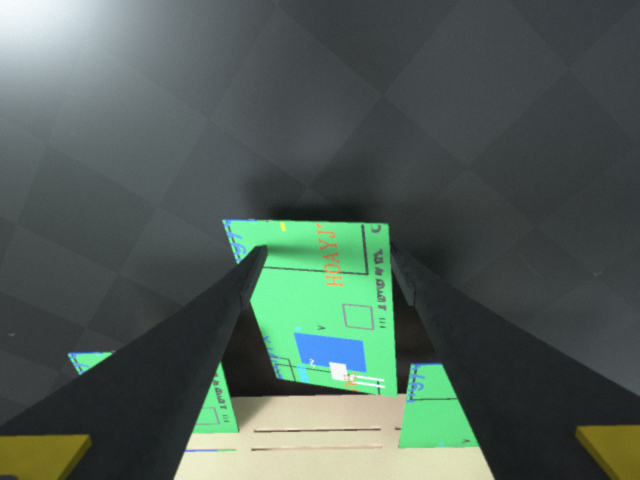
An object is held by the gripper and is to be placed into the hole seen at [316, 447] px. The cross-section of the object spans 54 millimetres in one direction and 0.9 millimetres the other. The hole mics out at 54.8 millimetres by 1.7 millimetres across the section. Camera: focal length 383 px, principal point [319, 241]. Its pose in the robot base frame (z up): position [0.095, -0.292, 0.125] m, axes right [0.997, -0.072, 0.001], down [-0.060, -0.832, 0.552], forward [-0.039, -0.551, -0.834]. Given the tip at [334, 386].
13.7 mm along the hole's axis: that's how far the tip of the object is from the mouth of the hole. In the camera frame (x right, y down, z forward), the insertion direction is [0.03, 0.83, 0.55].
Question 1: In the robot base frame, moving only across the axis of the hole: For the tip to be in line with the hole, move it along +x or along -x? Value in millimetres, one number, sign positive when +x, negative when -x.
-8.1
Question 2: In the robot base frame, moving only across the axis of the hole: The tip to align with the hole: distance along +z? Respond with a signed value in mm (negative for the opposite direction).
19.0
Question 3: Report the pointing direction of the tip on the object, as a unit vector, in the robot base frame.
[0.07, -1.00, -0.03]
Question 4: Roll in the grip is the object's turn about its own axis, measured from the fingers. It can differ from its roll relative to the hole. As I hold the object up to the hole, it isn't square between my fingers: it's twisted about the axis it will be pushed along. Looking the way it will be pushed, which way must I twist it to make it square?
Counterclockwise
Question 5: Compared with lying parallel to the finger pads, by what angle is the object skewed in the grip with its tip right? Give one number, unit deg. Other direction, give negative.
7
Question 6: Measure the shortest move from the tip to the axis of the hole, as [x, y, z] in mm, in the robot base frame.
[-8.1, 0.3, 19.0]
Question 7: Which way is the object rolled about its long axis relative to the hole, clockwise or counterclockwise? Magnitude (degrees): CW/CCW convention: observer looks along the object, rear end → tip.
Clockwise, 16°
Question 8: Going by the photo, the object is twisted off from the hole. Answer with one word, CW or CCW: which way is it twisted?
CW
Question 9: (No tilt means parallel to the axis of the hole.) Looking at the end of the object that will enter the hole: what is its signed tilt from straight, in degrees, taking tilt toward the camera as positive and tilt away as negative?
-2°
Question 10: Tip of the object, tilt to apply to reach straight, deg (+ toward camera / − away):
2°
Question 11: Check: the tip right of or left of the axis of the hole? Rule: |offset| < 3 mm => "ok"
Right
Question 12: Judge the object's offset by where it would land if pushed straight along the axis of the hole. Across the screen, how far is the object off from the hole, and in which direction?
8.5 mm to the right
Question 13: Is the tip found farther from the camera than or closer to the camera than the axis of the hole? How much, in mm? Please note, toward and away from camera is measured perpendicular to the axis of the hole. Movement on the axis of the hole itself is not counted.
Farther, 18.9 mm
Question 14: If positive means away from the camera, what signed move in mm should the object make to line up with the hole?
-18.9 mm
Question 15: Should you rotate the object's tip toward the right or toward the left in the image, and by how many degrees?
Toward the left, 7°
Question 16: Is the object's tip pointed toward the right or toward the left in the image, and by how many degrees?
Toward the right, 7°
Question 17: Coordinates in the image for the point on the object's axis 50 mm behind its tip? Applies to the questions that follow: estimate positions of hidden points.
[317, 304]
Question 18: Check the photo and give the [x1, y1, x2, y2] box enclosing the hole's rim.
[252, 444, 381, 450]
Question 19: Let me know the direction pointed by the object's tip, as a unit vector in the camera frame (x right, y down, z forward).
[0.15, 0.81, 0.57]
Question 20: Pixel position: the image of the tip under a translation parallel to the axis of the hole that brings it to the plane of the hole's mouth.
[334, 405]
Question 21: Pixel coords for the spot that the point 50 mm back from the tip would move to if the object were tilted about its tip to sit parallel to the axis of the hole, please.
[333, 300]
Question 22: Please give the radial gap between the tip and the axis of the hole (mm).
20.7 mm
